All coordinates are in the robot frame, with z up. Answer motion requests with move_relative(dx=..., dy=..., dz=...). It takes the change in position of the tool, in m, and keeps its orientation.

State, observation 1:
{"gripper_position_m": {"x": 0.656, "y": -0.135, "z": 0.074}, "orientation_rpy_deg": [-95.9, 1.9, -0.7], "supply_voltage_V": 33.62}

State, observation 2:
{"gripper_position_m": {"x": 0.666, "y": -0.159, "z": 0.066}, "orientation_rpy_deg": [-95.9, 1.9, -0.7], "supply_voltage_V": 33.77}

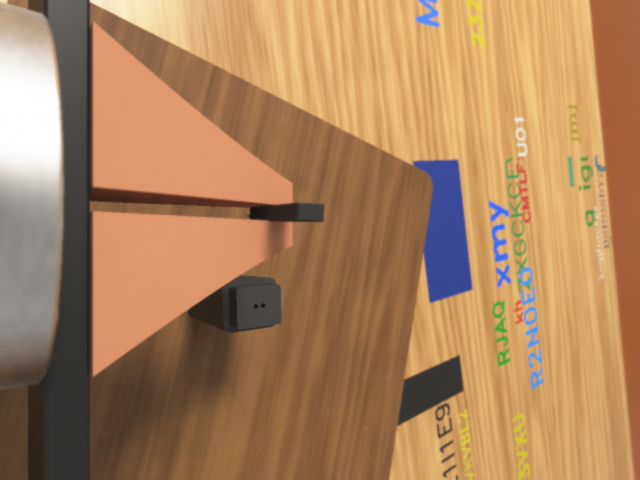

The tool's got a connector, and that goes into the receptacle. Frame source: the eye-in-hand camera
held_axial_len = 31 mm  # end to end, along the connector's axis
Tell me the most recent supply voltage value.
33.77 V

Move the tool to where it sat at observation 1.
move_relative(dx=-0.010, dy=0.024, dz=0.008)
